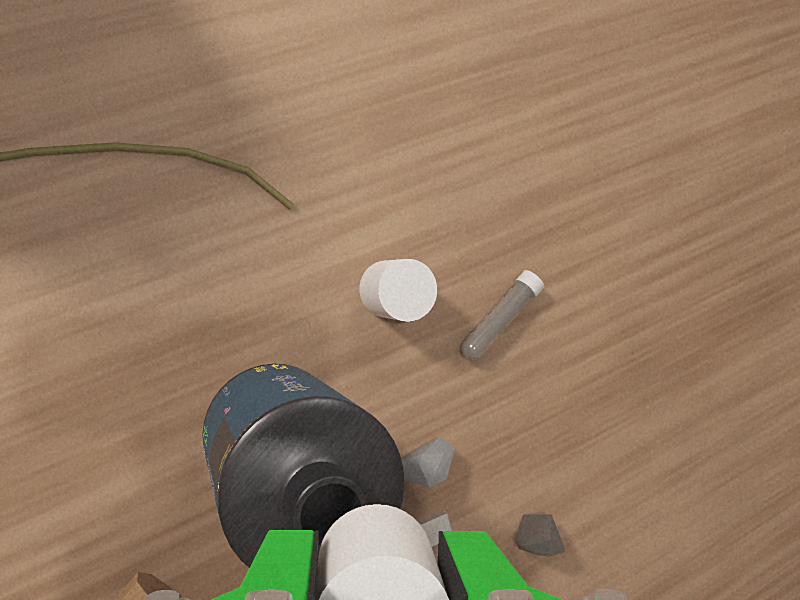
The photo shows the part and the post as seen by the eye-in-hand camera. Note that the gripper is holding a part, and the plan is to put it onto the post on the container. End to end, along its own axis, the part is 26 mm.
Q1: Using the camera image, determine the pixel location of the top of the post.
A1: [331, 514]
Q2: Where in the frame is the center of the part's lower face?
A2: [375, 560]
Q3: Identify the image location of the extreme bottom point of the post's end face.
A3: [331, 552]
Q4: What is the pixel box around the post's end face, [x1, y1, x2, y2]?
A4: [293, 476, 368, 552]
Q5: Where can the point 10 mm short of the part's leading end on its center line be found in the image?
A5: [378, 581]
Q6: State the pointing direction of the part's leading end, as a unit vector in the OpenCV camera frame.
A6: [-0.09, -0.03, 1.00]
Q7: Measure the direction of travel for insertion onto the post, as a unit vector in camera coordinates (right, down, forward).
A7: [-0.33, -0.03, 0.94]
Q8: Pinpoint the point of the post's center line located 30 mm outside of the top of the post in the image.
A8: [364, 561]
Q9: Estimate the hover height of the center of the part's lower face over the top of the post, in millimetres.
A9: 34
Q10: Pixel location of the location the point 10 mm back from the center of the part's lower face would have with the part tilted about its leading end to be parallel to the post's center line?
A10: [390, 580]
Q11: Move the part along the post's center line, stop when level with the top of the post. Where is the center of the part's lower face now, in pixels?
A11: [335, 507]
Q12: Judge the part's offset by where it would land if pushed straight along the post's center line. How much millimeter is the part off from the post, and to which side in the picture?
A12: 1 mm to the right
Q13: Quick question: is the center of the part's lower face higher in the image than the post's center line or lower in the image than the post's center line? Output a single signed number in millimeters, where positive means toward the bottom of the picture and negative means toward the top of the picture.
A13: -2
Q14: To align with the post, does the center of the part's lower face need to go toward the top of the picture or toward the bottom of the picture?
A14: down
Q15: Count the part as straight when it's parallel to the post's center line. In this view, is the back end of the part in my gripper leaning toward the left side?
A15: Yes
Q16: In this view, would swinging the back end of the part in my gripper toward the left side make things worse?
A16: Yes
